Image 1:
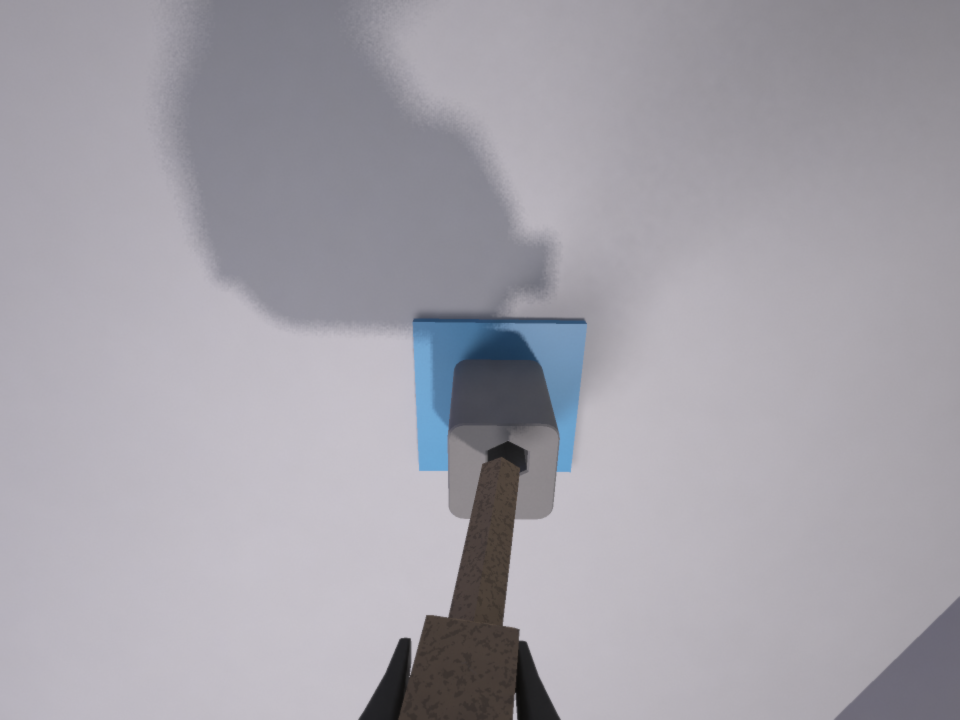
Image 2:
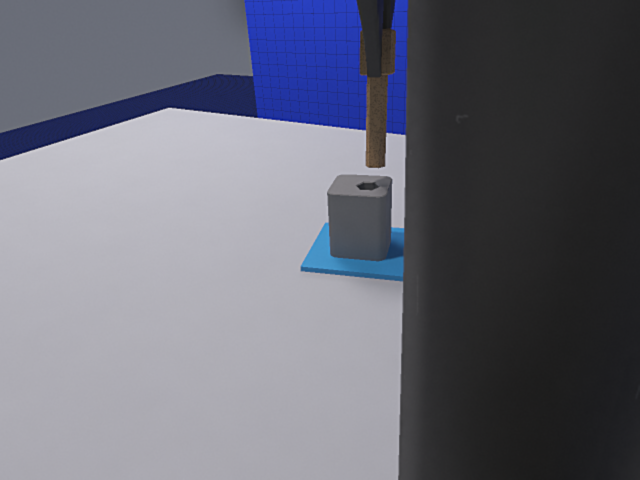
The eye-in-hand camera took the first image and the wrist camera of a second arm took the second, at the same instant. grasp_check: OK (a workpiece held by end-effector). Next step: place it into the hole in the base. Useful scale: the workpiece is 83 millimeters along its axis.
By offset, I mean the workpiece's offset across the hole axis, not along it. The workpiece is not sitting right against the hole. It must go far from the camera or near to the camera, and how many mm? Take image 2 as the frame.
Near to the camera, by 2.2 mm.
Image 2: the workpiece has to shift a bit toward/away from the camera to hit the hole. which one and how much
toward, 2.2 mm
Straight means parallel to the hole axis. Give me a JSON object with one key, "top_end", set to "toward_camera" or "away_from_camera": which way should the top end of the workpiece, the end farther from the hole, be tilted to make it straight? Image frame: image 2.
{"top_end": "toward_camera"}
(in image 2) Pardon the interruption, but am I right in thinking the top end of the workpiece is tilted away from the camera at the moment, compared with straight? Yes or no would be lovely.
Yes
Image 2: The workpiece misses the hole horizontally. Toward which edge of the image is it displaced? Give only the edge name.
right
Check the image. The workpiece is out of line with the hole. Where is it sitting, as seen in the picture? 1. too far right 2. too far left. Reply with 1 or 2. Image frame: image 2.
1
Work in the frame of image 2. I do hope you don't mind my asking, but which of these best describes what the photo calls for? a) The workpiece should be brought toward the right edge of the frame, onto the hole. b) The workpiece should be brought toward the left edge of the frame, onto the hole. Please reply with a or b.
b
